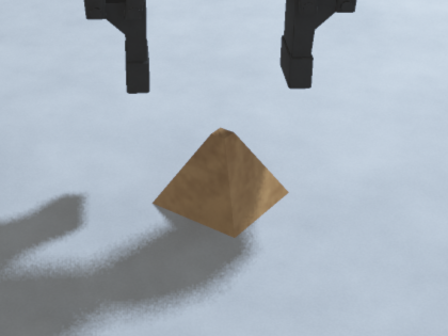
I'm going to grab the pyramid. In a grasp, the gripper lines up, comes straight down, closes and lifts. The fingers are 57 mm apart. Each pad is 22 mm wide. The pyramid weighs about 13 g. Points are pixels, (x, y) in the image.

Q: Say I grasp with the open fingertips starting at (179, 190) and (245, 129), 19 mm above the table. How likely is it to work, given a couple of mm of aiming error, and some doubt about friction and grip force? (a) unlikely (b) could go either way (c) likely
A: b
